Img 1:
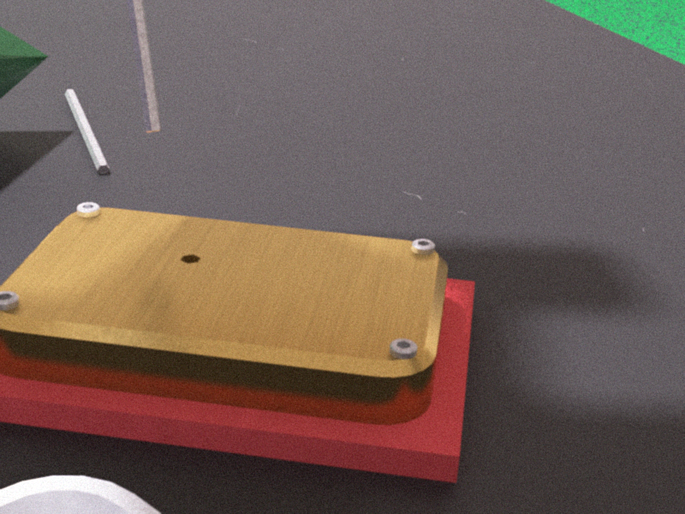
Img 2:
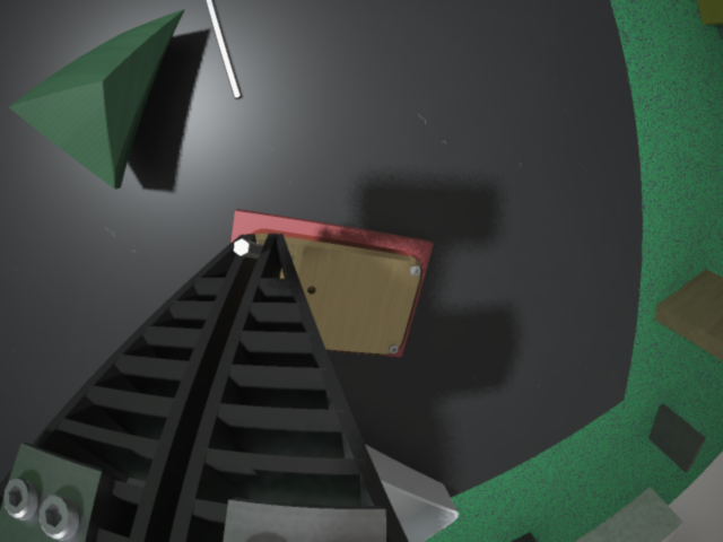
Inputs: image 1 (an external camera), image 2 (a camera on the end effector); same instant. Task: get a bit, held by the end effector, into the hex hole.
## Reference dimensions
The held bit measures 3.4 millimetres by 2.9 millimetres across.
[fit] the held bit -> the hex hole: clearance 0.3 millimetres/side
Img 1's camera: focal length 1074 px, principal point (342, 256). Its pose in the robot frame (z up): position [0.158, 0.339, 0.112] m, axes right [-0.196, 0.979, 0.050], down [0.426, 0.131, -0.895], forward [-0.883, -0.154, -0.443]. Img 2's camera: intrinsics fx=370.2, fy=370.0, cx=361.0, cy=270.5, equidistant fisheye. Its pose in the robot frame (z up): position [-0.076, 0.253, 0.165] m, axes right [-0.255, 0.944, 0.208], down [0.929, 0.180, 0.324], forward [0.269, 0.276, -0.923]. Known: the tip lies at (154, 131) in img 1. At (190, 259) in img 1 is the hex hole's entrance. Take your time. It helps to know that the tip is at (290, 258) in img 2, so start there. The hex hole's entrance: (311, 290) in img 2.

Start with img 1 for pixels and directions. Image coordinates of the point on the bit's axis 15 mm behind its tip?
(143, 57)
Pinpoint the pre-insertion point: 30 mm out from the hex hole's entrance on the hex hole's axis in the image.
(188, 111)
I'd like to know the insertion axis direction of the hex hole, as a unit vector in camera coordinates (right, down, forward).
[-0.05, 0.89, 0.44]
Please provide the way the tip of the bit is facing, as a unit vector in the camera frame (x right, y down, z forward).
[0.12, 0.98, 0.13]
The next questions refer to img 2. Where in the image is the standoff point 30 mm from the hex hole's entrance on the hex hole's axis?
(318, 321)
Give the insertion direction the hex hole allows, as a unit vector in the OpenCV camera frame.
[-0.21, -0.32, 0.92]
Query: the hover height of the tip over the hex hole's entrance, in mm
18.5
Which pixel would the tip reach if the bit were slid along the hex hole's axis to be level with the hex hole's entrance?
(289, 244)
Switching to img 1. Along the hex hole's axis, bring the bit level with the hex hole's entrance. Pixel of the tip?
(156, 214)
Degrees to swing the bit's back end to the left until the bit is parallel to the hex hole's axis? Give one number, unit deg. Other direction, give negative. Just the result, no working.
-7
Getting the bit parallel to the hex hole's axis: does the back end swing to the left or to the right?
right
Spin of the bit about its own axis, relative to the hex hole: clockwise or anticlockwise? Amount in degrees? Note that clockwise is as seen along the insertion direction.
Can't tell exactly from this view: somewhere between 19° clockwise and 10° anticlockwise. A closer look or another angle would help.
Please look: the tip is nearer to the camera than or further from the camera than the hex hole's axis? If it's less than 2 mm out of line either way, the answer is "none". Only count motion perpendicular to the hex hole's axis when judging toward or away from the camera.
further
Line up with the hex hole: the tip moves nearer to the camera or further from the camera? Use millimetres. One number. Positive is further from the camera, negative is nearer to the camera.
-21.4
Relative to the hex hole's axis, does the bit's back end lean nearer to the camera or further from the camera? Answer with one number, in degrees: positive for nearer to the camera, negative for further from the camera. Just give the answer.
-20
